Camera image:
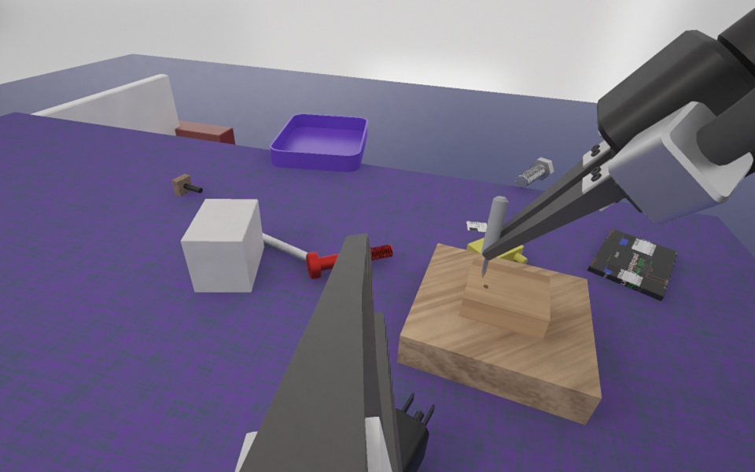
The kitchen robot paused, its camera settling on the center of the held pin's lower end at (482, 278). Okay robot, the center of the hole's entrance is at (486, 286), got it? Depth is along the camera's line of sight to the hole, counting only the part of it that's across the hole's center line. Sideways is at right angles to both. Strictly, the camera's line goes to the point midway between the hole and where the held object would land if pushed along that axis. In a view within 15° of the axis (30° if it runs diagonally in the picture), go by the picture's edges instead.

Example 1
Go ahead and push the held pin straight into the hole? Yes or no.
No. Tilt the held pin's top 15.3 deg toward the viewer, pivoting on its tip. Move the held pin 4 mm to the right. Then guide it straight in.
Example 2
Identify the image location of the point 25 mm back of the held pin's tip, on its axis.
(490, 244)
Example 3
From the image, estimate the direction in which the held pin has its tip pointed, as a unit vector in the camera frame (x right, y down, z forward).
[-0.12, 0.94, 0.33]
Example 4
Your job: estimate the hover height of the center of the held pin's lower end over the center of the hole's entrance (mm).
6
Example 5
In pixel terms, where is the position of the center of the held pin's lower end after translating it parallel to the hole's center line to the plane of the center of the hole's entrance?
(480, 285)
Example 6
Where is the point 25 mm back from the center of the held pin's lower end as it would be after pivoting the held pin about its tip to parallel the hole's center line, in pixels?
(490, 248)
